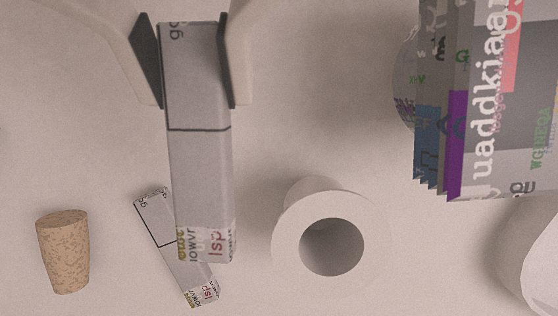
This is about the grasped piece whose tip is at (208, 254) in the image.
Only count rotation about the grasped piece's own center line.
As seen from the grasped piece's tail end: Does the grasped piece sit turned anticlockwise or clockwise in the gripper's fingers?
Clockwise
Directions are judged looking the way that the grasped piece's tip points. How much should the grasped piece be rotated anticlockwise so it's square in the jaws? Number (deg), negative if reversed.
6
